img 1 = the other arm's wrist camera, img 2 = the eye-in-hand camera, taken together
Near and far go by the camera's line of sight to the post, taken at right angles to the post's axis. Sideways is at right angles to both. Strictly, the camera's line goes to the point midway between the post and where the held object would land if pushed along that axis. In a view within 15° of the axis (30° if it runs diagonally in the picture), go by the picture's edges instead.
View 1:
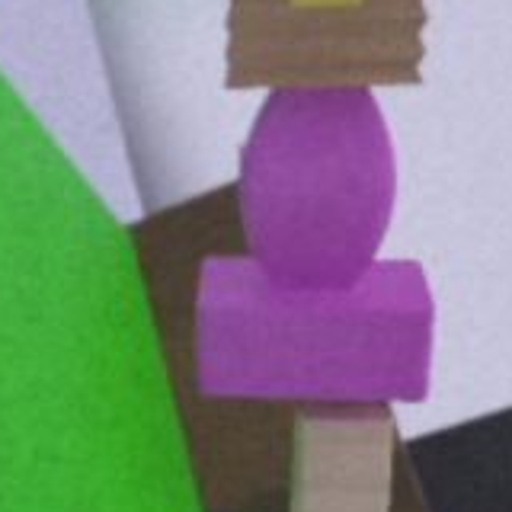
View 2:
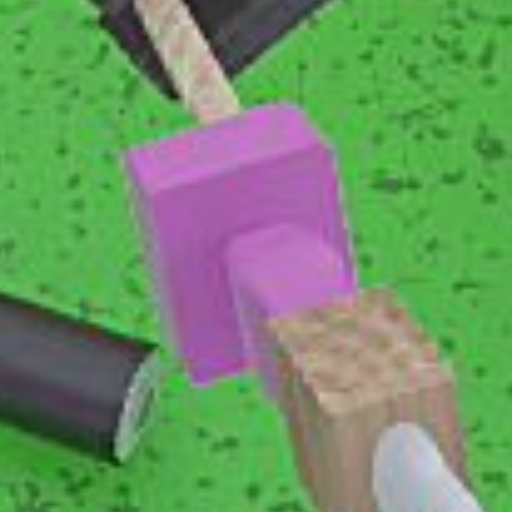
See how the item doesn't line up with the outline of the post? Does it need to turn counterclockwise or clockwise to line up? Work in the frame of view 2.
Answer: counterclockwise
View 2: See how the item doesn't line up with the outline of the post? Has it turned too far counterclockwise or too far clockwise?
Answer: clockwise
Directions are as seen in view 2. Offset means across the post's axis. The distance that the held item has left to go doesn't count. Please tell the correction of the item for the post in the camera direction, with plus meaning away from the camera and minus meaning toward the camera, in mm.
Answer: -2.4 mm
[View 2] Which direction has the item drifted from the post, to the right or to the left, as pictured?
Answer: It has drifted to the left.
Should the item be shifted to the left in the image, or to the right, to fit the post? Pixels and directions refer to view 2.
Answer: It should be shifted to the right.
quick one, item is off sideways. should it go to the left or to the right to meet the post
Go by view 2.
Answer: to the right
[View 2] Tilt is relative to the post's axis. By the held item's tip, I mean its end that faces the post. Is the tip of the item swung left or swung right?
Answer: It's swung left.
